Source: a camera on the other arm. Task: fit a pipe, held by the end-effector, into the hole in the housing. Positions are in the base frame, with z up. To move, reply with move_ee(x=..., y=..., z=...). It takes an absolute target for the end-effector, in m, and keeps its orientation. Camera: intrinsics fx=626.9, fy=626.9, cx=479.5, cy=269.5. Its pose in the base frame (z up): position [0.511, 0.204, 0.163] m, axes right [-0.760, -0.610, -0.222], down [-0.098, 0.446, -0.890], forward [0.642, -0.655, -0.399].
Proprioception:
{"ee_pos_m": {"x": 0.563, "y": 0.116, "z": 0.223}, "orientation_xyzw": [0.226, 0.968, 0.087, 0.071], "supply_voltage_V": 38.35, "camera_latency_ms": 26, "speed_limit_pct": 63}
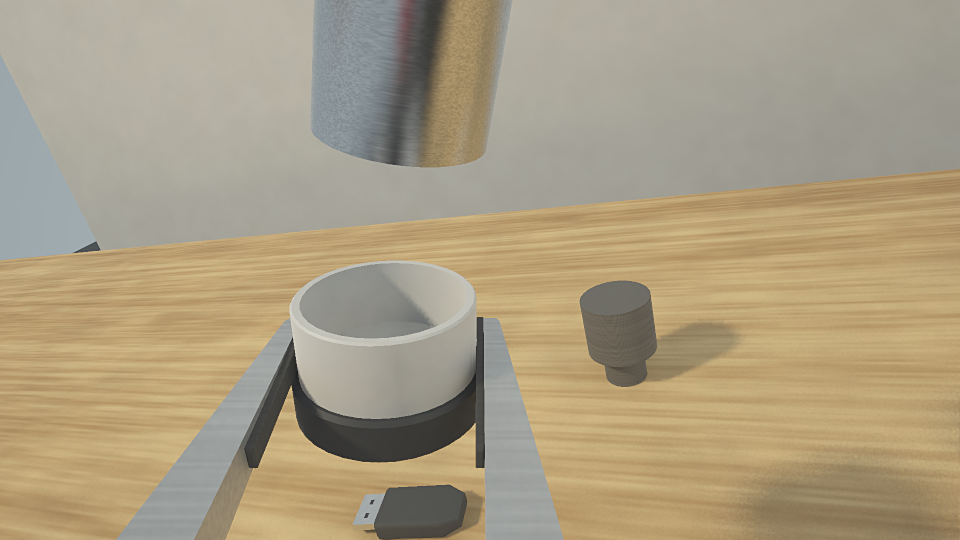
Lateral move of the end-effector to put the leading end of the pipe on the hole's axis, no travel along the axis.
move_ee(x=0.563, y=0.122, z=0.224)
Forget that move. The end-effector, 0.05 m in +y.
move_ee(x=0.563, y=0.166, z=0.223)
